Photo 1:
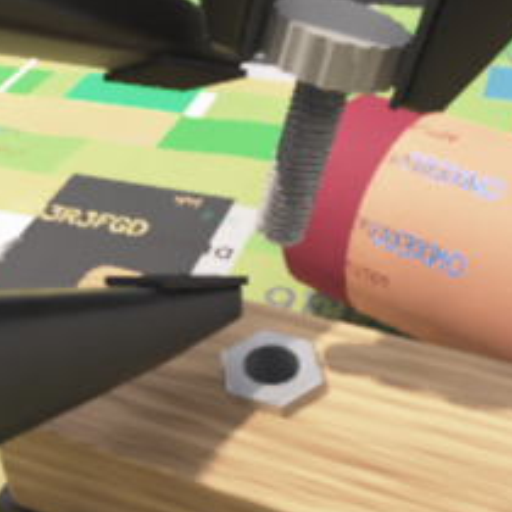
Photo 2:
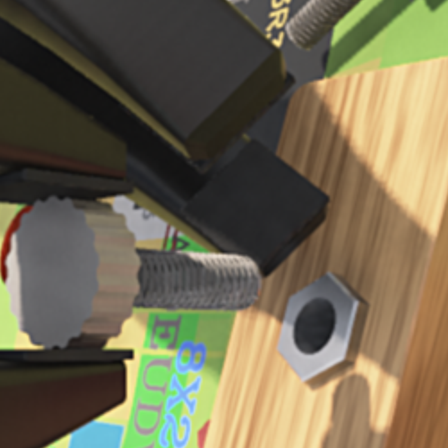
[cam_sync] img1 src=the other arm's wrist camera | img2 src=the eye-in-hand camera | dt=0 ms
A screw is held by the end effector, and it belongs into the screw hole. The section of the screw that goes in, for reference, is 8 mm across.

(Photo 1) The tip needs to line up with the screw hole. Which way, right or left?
Left

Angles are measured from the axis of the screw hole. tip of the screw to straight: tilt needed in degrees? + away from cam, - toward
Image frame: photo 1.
+4°

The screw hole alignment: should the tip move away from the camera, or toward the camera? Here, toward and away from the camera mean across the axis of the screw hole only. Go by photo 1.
Toward

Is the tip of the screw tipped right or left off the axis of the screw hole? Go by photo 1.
Left

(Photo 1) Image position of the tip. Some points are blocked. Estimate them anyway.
[277, 232]

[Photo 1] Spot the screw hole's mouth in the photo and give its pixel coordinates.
[271, 364]

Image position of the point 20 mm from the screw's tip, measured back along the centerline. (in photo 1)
[313, 117]

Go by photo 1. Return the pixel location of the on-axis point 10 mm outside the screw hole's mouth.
[270, 319]

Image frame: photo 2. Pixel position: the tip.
[241, 283]

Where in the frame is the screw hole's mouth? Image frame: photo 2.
[314, 326]

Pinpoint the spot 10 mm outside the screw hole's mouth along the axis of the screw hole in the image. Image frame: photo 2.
[267, 310]

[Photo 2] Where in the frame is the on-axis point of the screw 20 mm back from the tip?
[137, 278]

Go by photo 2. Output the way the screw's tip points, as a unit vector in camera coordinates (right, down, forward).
[0.79, -0.02, 0.62]

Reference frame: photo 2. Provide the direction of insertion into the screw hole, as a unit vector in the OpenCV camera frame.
[0.84, 0.21, 0.50]

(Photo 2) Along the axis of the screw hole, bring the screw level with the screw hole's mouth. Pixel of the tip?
[348, 320]

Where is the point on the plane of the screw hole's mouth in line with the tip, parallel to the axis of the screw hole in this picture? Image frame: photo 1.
[278, 334]
